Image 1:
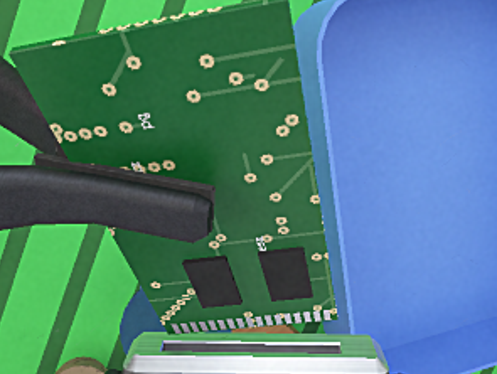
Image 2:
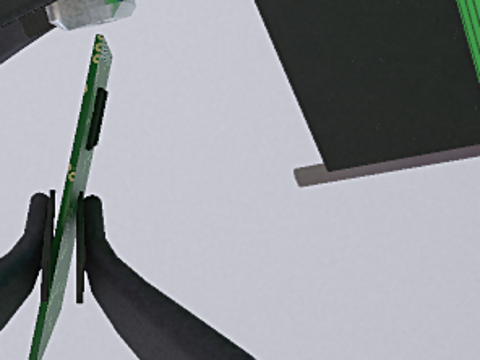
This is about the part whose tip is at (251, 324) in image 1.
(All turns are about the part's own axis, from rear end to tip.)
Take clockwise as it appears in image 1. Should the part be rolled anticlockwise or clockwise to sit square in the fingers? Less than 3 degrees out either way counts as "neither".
clockwise
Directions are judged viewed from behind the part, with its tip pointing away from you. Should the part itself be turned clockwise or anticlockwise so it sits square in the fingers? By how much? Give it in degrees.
8 degrees clockwise
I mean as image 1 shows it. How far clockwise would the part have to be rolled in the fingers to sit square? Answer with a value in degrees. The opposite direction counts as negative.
+8
